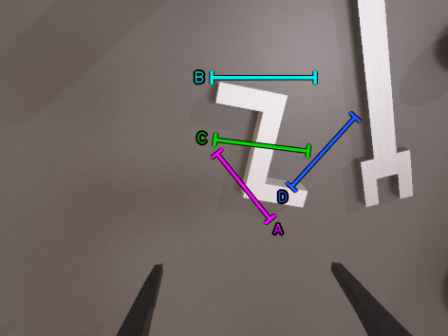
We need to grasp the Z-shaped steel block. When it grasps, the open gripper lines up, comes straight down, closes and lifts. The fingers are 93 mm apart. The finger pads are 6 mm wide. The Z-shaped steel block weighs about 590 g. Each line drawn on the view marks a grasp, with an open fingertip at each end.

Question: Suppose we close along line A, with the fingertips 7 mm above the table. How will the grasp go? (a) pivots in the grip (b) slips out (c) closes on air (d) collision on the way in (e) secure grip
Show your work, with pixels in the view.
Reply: Open fingertips: (216, 153) and (270, 219)
Way in: clear.
The fingers overlap it by 16 mm from their tips.
They meet a corner or a slope.
That's too steep for friction to hold.
Answer: b
